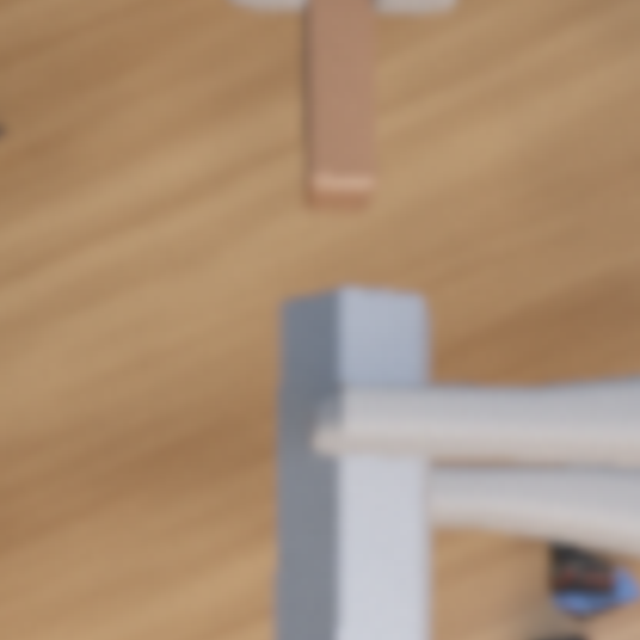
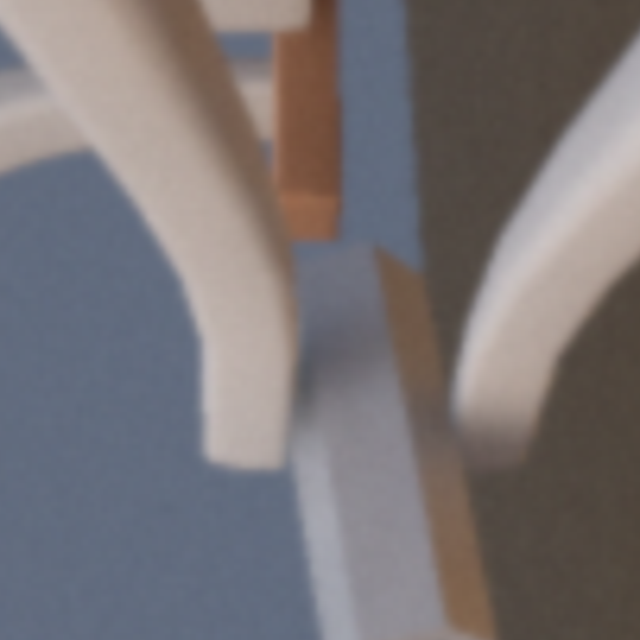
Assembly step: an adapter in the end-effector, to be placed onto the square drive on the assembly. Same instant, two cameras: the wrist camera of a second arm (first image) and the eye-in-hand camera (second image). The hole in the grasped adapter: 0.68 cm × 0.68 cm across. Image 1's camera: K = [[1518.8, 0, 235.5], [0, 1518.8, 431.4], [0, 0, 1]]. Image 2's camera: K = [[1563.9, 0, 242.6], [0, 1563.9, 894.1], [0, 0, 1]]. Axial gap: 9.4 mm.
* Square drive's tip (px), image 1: [339, 199]
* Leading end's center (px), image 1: [355, 307]
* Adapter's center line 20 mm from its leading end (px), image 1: [354, 520]
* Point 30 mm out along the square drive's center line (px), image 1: [343, 511]
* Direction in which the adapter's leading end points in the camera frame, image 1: [0.02, -0.98, 0.18]
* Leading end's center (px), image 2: [344, 293]
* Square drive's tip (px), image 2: [307, 223]
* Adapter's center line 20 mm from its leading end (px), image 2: [378, 478]
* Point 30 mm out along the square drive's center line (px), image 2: [311, 495]
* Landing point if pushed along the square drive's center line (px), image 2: [342, 211]
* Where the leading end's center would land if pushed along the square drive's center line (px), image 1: [354, 216]
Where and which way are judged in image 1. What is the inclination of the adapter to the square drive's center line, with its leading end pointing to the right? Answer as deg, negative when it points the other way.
1
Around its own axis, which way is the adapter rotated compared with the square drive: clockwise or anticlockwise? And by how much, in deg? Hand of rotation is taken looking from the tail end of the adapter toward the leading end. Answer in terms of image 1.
15° anticlockwise
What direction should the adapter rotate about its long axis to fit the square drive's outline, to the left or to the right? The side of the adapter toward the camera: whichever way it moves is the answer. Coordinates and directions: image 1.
Right
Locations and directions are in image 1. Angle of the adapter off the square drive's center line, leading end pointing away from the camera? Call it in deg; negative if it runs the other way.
-8
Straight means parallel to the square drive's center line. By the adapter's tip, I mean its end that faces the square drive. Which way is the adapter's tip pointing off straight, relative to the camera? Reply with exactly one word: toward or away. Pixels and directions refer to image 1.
toward
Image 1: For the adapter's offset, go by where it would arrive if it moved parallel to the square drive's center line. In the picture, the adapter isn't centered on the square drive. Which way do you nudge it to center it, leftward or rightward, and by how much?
Leftward, 1.4 mm
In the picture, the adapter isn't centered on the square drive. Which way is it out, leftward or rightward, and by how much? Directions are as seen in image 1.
Rightward, 1.4 mm
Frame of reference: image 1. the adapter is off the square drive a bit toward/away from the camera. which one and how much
away, 3.4 mm
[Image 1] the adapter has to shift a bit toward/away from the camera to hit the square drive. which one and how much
toward, 3.4 mm
